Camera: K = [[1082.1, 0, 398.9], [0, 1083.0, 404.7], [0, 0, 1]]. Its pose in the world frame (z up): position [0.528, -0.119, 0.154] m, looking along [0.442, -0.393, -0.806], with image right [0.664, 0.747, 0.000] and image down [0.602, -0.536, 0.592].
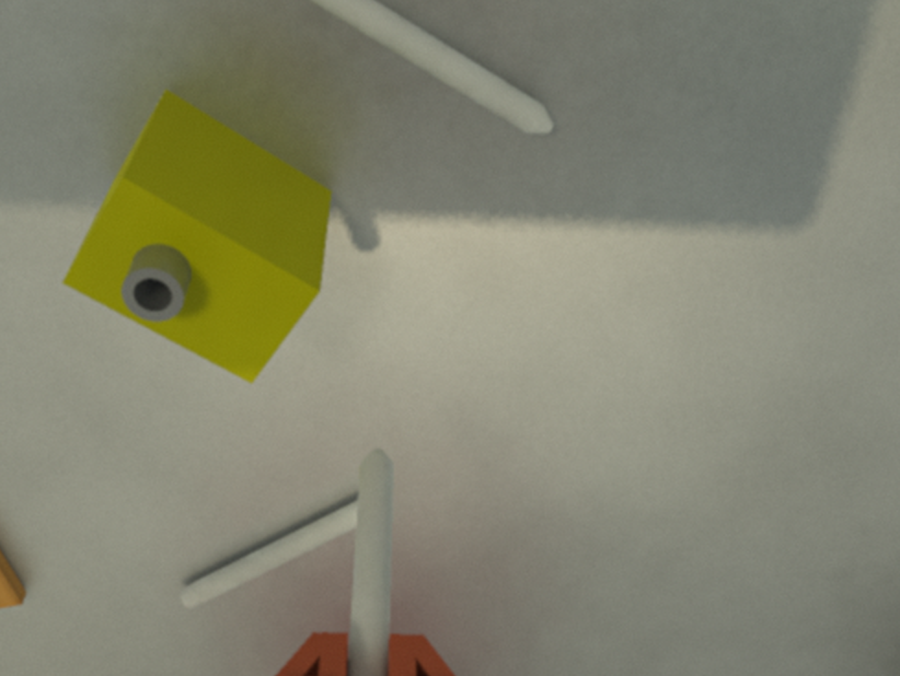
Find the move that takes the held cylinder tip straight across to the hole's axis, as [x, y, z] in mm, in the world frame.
[-35.9, -5.3, 0.0]
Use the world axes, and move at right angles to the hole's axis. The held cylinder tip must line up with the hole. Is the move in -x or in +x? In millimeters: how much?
-x, 35.9 mm
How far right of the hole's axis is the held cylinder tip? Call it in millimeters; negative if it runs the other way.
32.0
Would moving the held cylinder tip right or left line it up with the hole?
left
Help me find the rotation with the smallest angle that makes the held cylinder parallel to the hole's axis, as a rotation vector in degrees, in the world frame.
[-3, -2, 0]
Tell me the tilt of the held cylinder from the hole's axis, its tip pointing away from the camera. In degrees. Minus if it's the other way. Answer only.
-4.0
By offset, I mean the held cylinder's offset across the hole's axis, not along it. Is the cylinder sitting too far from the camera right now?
Yes
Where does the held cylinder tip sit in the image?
(377, 452)
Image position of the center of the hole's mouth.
(152, 295)
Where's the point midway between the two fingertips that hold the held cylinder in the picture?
(368, 651)
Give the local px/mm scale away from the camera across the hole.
6.8
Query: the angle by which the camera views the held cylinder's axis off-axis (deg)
42.8 deg
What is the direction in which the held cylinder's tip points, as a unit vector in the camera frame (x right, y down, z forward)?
[0.02, -0.65, 0.76]
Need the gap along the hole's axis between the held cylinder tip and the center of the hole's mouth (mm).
2.3 mm
